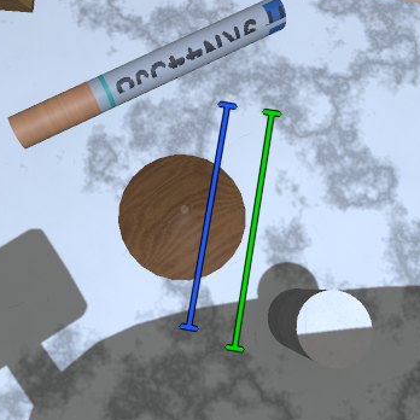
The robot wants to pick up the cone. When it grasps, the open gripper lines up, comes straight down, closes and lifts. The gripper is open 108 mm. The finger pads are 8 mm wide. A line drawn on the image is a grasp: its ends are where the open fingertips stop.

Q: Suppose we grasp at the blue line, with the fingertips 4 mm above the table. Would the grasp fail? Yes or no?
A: Yes
